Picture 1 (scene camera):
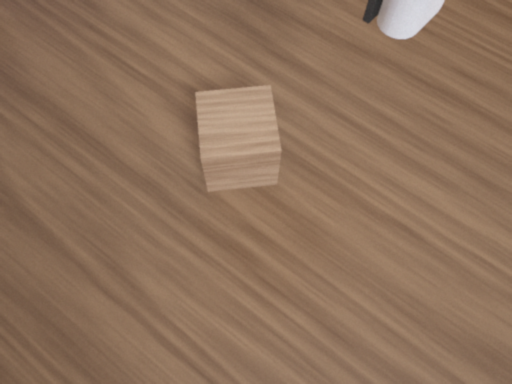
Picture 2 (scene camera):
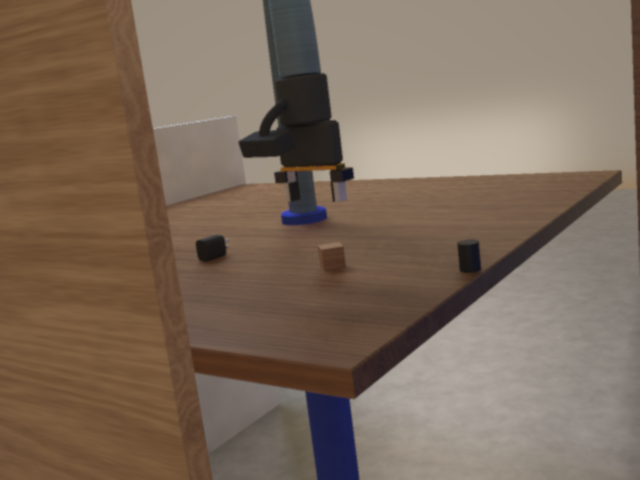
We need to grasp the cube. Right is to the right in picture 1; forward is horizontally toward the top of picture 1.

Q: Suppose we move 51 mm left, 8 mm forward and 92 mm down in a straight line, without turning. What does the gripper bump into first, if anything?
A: The cube
